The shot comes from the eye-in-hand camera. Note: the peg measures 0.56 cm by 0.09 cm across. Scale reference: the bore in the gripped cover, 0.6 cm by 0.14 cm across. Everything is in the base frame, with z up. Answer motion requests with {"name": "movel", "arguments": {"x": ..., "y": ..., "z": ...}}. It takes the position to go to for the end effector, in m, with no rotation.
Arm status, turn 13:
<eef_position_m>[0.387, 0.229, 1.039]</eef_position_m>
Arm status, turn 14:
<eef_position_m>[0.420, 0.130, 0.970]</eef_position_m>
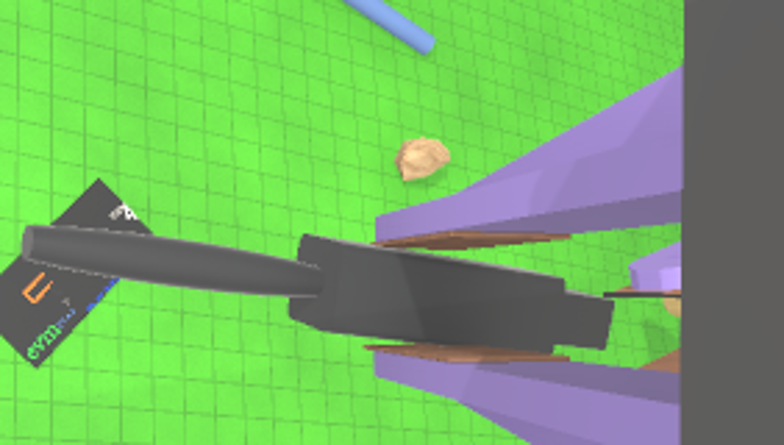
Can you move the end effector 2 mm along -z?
{"name": "movel", "arguments": {"x": 0.420, "y": 0.130, "z": 0.968}}

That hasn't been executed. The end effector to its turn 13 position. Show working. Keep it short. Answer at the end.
Now at [0.420, 0.130, 0.970]
Move by [-0.033, 0.099, 0.069]
x: 0.420 - 0.033 = 0.387
y: 0.130 + 0.099 = 0.229
z: 0.970 + 0.069 = 1.039
So: {"name": "movel", "arguments": {"x": 0.387, "y": 0.229, "z": 1.039}}
